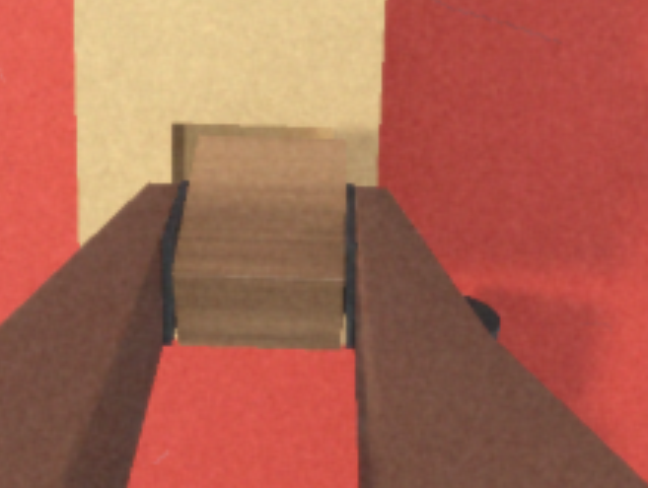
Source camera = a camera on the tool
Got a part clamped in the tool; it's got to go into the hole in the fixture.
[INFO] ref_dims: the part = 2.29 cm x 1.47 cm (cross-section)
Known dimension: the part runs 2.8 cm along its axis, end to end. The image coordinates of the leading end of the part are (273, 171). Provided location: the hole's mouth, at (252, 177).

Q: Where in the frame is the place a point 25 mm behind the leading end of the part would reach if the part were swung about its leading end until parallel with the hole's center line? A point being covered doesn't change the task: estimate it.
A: (263, 248)

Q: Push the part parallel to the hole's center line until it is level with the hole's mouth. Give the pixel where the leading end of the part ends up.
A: (274, 162)

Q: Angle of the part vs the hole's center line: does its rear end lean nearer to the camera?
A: No

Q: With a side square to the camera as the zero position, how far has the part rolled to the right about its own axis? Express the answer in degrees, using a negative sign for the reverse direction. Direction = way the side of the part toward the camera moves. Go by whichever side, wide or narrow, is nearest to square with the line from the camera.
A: -5

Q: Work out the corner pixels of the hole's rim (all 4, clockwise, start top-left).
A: (171, 122), (335, 127), (331, 230), (172, 225)

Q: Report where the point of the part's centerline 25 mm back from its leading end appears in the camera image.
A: (260, 297)

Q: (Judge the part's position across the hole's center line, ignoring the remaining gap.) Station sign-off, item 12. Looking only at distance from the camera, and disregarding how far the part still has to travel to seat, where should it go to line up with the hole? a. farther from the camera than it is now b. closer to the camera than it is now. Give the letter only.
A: a

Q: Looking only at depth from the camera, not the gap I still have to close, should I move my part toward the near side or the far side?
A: Toward the far side.
